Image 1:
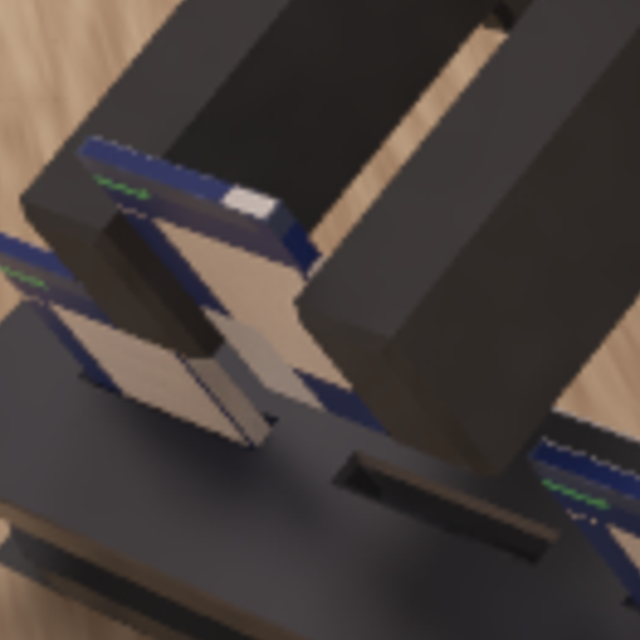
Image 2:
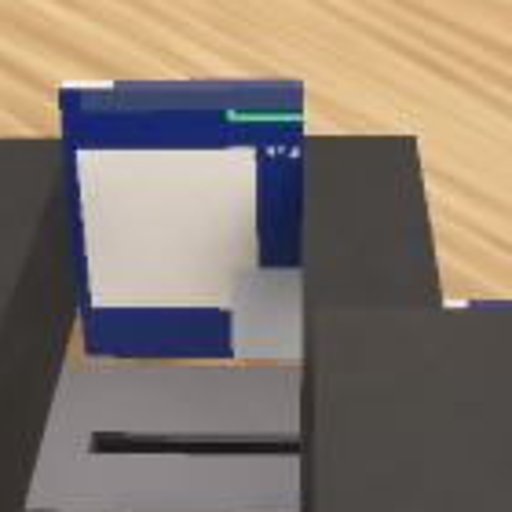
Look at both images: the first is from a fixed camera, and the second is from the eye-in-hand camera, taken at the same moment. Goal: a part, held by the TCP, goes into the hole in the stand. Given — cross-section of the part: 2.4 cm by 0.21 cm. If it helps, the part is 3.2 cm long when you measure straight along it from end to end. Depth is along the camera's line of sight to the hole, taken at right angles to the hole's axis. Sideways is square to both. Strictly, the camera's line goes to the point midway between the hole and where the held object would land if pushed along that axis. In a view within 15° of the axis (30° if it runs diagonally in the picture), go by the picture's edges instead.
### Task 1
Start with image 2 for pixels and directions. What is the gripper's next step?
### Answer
It's lined up and straight, so push it straight in.
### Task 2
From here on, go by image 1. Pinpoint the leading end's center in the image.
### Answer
(369, 416)
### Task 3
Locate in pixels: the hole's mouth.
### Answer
(441, 507)
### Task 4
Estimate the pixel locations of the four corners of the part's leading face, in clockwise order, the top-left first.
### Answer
(283, 370), (475, 445), (459, 465), (268, 389)
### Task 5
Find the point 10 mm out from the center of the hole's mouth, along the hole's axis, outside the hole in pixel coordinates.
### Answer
(385, 436)
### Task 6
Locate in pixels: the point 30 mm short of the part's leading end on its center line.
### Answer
(187, 191)
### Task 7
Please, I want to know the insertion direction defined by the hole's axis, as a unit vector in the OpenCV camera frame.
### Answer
[0.56, 0.61, 0.57]
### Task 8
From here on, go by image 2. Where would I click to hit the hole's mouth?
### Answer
(200, 443)
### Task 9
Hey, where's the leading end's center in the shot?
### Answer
(194, 353)
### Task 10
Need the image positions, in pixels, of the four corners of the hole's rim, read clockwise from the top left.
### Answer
(97, 435), (305, 438), (305, 451), (94, 448)
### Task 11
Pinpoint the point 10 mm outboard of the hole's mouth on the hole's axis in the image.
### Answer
(196, 374)
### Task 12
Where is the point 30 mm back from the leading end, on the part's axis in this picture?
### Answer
(180, 101)
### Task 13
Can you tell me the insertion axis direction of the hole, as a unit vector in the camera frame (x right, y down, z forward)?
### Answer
[0.00, 0.86, 0.51]
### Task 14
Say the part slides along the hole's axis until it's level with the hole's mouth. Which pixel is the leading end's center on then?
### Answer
(200, 443)
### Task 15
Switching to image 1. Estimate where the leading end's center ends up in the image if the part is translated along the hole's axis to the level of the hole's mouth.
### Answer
(441, 507)
